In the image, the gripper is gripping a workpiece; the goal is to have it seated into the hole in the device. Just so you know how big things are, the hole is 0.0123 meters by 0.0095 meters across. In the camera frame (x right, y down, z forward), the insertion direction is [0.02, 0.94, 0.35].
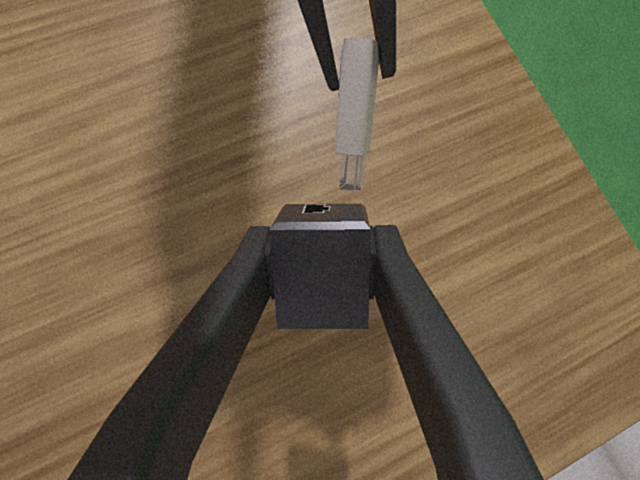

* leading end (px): [349, 187]
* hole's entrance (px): [314, 208]
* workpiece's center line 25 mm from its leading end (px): [354, 127]
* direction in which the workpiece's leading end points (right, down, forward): [-0.06, 0.92, 0.38]
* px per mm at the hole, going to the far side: 0.7
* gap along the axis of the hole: 4.8 mm
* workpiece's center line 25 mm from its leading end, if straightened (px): [349, 127]
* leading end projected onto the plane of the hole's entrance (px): [349, 198]
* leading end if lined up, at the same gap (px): [313, 196]

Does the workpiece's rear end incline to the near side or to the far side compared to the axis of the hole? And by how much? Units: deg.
2.2° to the near side

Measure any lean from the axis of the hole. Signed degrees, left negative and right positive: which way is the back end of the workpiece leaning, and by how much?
+4.7°

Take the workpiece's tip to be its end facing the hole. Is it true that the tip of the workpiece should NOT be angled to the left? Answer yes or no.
yes

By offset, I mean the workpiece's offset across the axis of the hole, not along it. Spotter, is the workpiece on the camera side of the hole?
No

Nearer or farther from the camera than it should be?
farther
